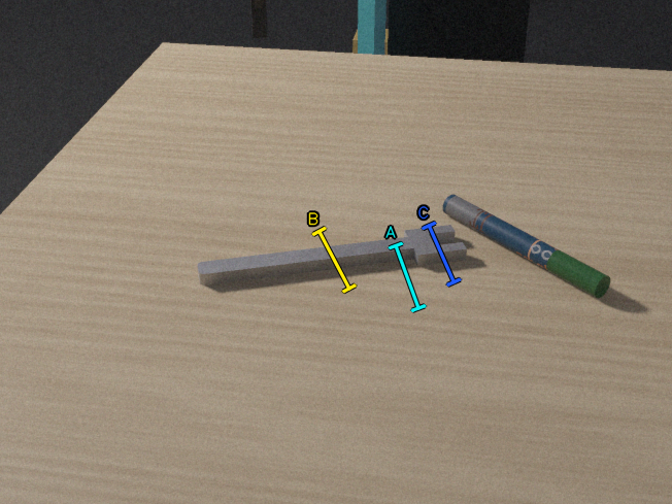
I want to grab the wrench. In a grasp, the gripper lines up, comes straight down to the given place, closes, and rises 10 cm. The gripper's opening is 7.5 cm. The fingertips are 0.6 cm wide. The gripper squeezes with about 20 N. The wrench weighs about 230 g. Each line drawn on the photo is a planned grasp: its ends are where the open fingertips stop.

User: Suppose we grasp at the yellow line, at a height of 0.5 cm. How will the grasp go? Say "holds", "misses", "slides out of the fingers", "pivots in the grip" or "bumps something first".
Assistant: holds
